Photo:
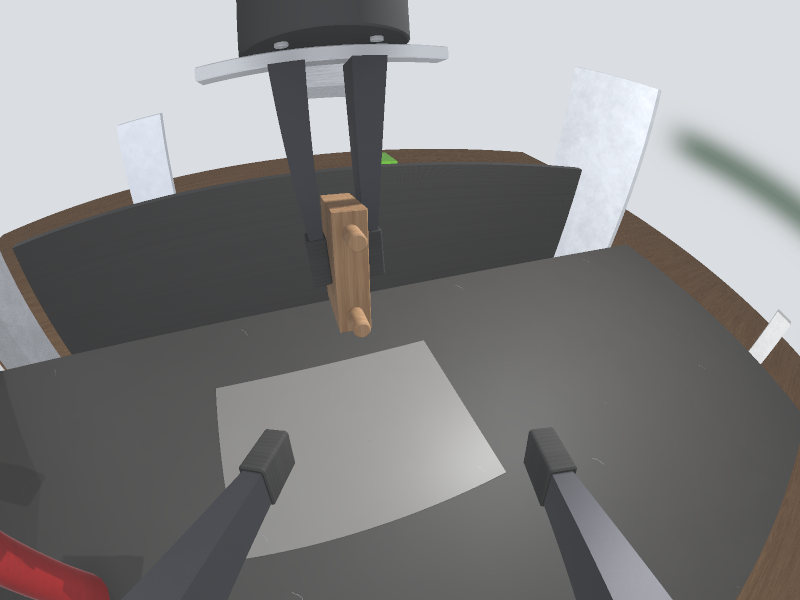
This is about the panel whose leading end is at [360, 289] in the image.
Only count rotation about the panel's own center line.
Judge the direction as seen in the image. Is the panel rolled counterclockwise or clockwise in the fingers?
Clockwise
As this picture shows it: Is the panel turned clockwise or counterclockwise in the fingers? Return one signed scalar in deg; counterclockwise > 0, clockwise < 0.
-4
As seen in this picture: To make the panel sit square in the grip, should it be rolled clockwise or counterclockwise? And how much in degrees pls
Counterclockwise, 4°
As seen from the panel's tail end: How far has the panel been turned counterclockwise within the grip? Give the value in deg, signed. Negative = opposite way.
+4
